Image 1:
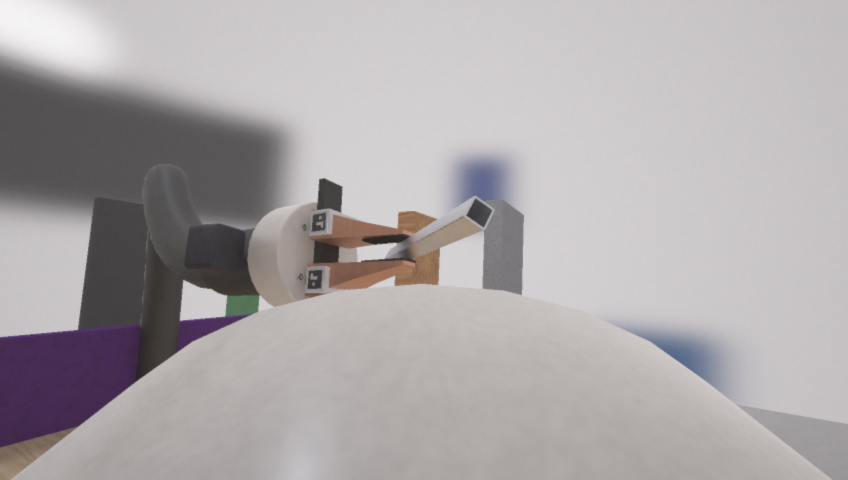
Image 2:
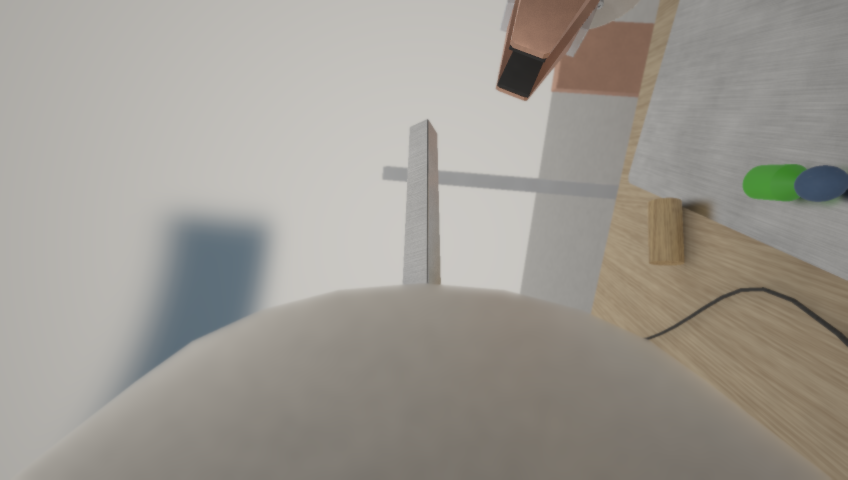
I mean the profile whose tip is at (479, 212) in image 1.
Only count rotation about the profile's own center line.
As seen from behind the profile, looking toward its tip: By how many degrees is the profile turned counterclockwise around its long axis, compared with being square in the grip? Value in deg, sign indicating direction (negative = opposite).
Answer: 29
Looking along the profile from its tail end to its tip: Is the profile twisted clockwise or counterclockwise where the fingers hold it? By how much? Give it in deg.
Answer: counterclockwise, 29 degrees
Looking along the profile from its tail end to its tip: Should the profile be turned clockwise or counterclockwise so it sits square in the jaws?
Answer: clockwise
